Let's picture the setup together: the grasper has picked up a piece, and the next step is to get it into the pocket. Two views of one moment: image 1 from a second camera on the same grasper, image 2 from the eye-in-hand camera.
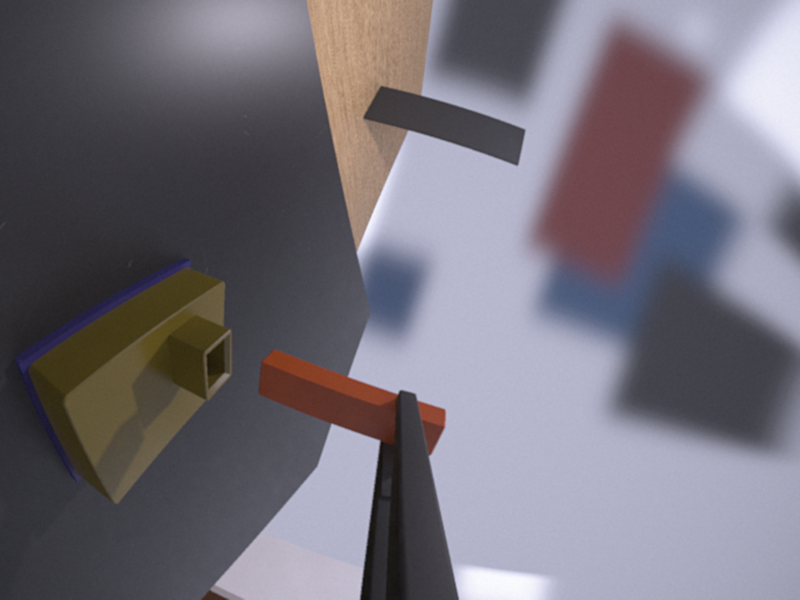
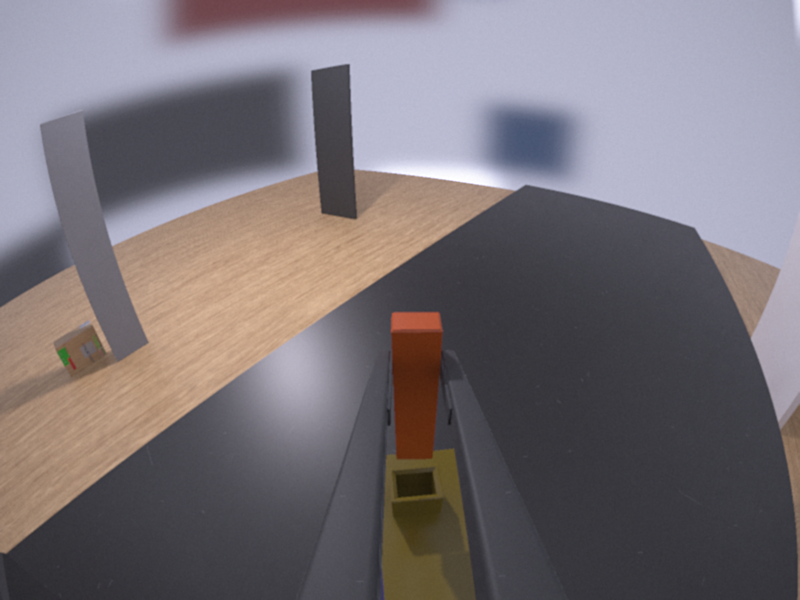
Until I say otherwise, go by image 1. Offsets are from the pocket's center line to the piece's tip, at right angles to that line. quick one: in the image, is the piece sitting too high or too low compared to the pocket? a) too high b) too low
a
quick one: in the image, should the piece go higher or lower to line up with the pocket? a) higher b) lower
b
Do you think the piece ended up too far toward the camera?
No
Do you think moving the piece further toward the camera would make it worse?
No
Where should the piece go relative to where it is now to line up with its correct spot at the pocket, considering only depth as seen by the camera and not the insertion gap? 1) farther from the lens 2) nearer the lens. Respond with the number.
2
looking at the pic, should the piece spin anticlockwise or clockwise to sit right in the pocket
anticlockwise
